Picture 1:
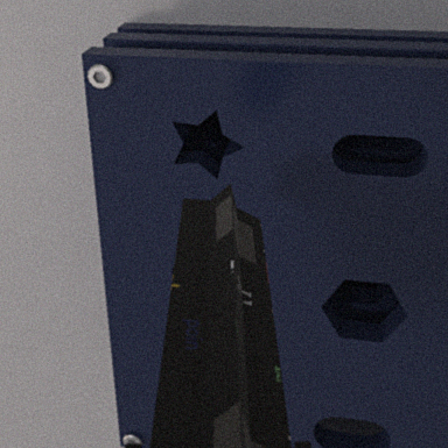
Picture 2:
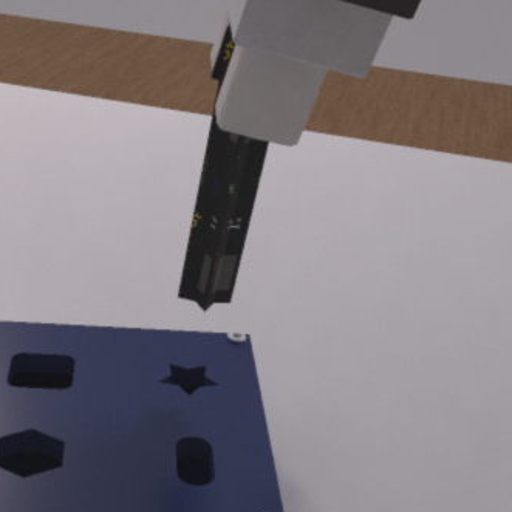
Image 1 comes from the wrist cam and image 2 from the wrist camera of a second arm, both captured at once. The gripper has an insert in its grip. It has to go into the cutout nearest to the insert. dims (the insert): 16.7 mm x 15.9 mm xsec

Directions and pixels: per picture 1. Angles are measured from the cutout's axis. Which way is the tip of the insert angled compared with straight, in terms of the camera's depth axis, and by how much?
Away from the camera, 7°

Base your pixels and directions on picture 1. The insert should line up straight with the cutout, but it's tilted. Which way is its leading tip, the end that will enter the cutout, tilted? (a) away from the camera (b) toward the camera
a

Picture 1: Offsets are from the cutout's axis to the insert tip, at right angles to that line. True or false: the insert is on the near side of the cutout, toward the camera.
True

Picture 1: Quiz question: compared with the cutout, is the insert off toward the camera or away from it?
Toward it

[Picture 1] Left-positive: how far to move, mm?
9 mm

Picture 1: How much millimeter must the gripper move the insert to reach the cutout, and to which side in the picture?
9 mm to the left

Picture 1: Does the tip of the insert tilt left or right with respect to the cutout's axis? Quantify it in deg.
8 degrees left

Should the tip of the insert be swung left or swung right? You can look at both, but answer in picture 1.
It should be swung right.
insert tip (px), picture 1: (218, 220)
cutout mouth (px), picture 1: (204, 145)
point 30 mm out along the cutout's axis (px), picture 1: (179, 202)
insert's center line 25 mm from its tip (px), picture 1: (217, 294)
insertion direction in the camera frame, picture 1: [0.18, -0.35, 0.92]
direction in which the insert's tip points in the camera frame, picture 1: [0.01, -0.29, 0.96]
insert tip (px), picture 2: (203, 294)
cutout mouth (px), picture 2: (188, 378)
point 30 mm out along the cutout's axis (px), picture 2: (196, 300)
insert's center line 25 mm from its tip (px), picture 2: (218, 227)
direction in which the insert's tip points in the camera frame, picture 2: [-0.13, 0.74, 0.66]
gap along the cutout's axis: 37 mm
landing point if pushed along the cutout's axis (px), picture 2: (192, 394)
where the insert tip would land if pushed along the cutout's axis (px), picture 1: (241, 144)
